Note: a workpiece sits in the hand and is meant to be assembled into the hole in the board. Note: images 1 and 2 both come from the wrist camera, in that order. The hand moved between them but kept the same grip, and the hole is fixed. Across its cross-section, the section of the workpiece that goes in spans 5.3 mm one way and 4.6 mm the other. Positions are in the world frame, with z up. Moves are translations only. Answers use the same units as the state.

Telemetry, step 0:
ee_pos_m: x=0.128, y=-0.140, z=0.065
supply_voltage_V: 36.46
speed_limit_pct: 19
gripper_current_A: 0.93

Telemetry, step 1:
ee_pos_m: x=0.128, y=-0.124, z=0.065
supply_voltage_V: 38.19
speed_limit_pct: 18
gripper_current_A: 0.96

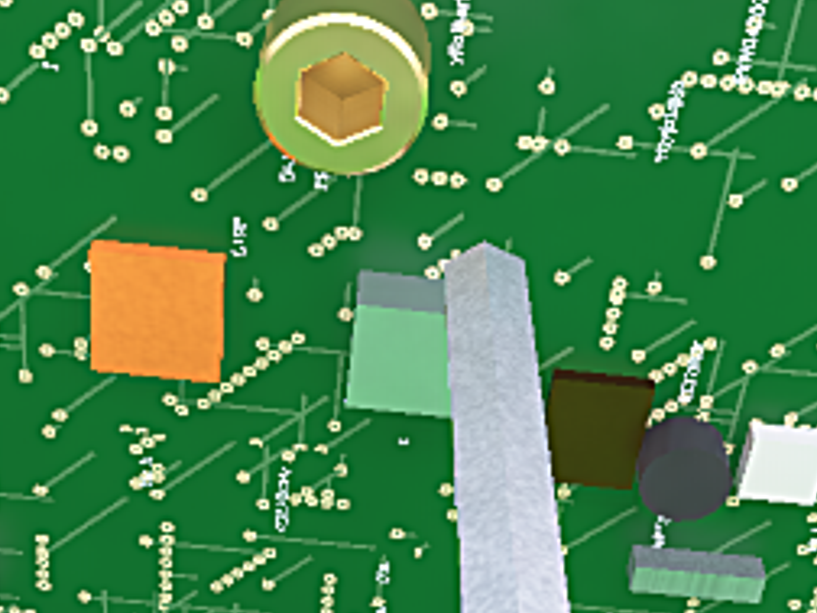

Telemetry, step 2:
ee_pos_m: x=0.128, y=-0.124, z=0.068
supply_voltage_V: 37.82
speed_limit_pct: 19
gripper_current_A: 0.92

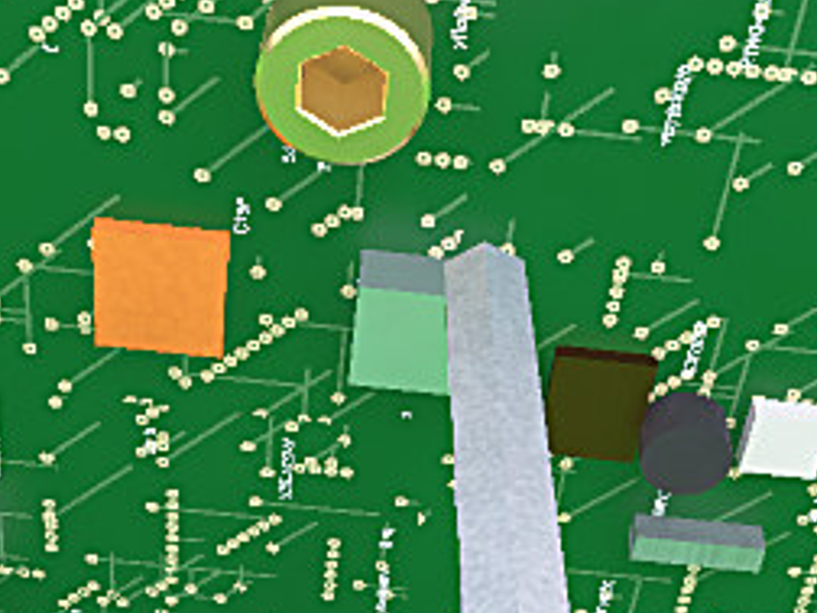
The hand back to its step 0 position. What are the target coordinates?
x=0.128, y=-0.140, z=0.065
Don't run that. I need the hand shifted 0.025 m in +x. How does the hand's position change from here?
x=0.025, y=0.000, z=0.000
